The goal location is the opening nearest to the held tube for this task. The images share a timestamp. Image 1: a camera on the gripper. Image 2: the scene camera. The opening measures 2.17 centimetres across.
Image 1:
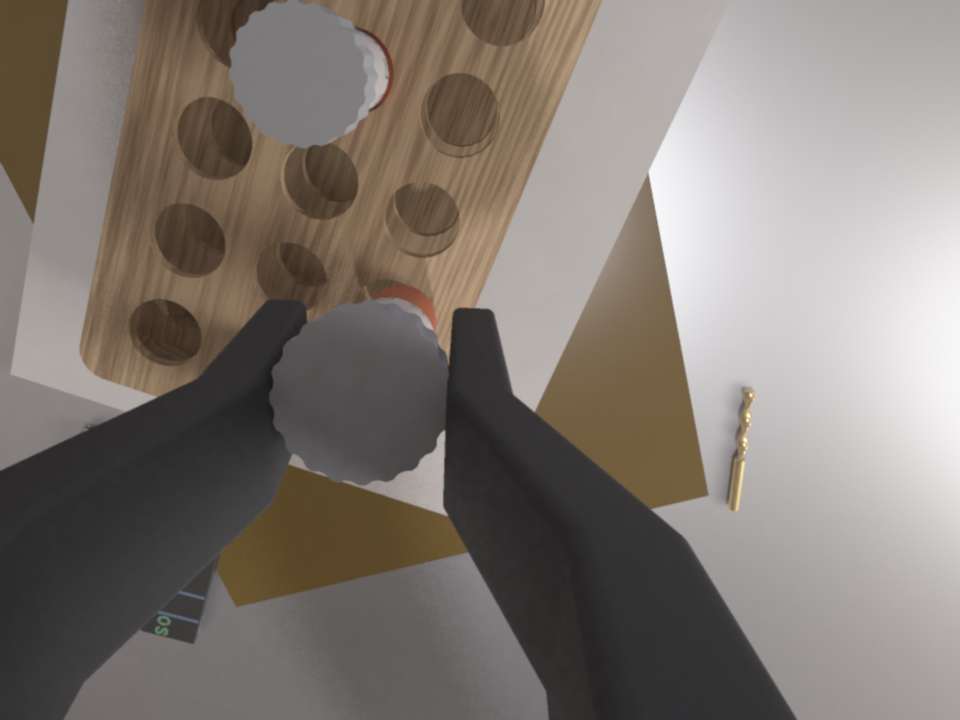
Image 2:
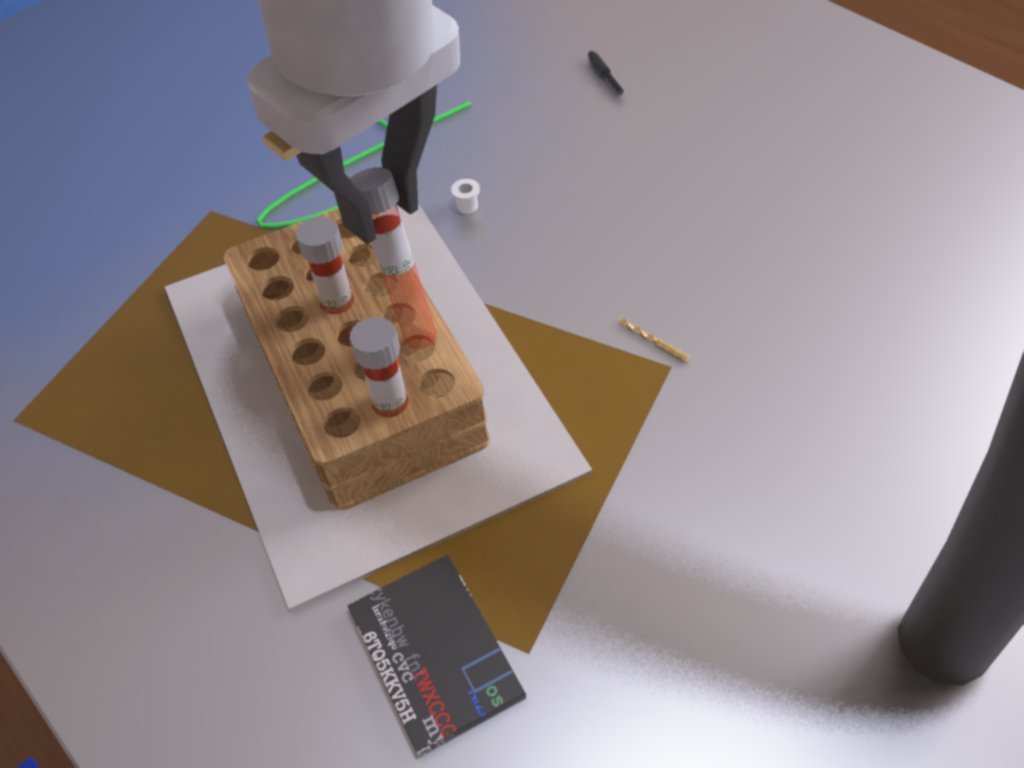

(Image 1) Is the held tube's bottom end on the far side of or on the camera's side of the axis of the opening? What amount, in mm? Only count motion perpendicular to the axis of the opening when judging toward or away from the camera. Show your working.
Image 1: tip at [401, 318], opening at [387, 314]
Image 2: tip at [421, 339], opening at [417, 348]
Let g be the gap along the axis, d the offset away from image 1's camera, and s the offset to the right in image 1
s ≈ 4.4 mm
In image 1 it looks -0.1 mm out along the axis: 0.35 g + 0.94 d - 0.03 s = -0.1
In image 2 it looks 4.7 mm out along the axis: 0.64 g - 0.73 d + 0.23 s = 4.7
Solving: g = 4.1 mm, d = -1.5 mm
So: camera's side, 1.5 mm

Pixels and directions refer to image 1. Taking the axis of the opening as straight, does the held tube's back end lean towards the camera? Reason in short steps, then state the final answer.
If it were straight, the held tube would be seen about 20° from end-on
It's seen about 6° from end-on
Its back end leans 20 - 6 = 14° towards the camera, so its tip points away from the camera
So: yes
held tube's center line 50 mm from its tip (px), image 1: [390, 340]
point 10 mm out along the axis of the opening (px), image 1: [383, 325]
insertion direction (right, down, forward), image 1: [-0.01, -0.39, 0.92]
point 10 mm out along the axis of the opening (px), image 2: [415, 337]
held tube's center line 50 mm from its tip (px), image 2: [399, 273]
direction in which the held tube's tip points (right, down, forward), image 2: [0.19, 0.74, 0.65]
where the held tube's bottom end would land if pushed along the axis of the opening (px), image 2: [422, 343]
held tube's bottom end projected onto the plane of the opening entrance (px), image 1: [403, 314]
